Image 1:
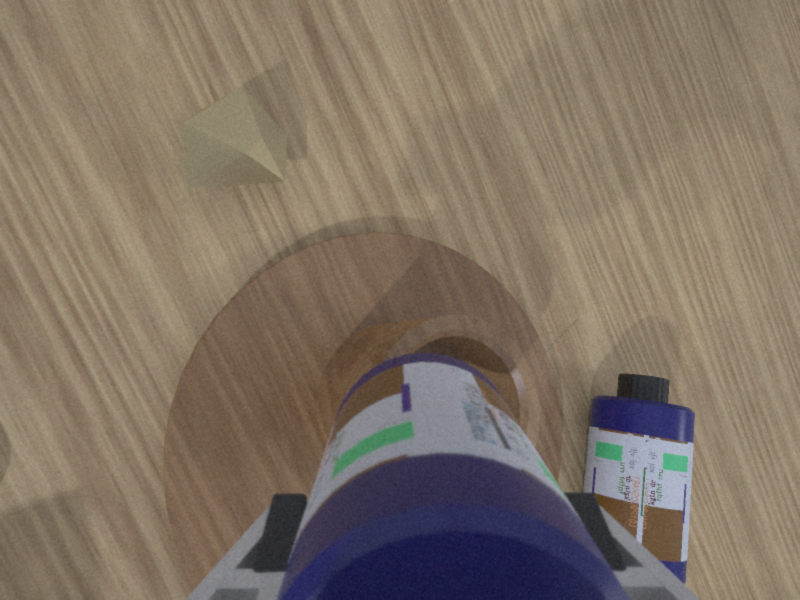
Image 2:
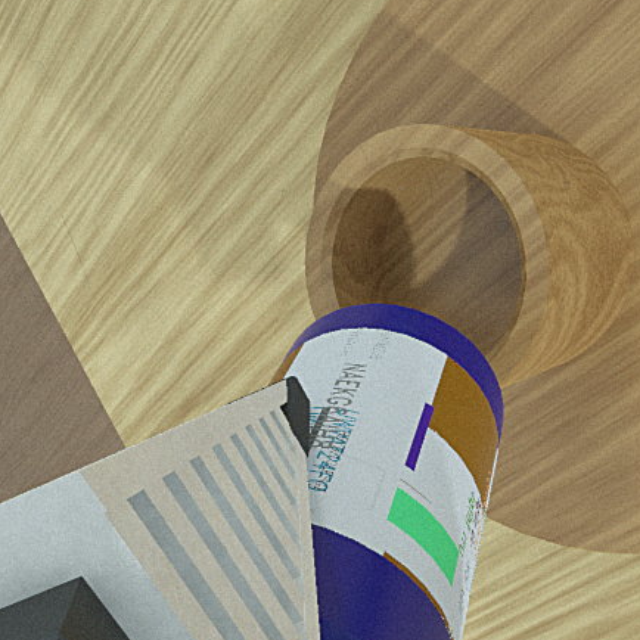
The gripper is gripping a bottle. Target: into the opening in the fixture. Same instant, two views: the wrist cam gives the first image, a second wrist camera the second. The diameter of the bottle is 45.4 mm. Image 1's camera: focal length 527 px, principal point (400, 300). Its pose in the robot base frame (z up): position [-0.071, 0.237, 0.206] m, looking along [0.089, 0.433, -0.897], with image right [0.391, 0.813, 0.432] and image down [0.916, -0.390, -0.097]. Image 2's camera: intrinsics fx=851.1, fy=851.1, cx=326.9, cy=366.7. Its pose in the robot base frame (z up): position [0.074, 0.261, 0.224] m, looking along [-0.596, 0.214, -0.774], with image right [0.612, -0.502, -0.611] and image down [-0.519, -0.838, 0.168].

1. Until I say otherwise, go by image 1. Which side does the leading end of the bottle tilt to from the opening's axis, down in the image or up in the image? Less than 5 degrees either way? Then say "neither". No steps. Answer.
Up

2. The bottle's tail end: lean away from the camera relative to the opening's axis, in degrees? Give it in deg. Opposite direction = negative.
-21

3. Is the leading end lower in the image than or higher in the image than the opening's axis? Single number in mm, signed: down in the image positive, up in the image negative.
8.6

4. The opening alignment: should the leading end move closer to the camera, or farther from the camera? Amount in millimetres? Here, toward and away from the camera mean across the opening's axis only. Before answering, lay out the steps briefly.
Image 1: leading end at (422, 437), opening at (460, 414)
Image 2: leading end at (391, 397), opening at (414, 270)
Let g be the gap along the axis, d the offset away from image 1's camera, and s the offset downward in image 1
s ≈ 8.6 mm
In image 1 it looks -8.6 mm out along the axis: 0.54 g + 0.84 d - 0.04 s = -8.6
In image 2 it looks 8.1 mm out along the axis: 0.53 g - 0.16 d - 0.83 s = 8.1
Solving: g = 21.6 mm, d = -23.7 mm
Answer: Farther, 23.7 mm
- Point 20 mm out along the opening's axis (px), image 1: (498, 421)
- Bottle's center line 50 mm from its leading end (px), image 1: (437, 556)
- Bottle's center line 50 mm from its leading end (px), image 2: (321, 577)
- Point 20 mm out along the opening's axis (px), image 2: (362, 278)
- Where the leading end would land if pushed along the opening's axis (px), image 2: (444, 379)
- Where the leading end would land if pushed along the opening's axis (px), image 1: (388, 427)
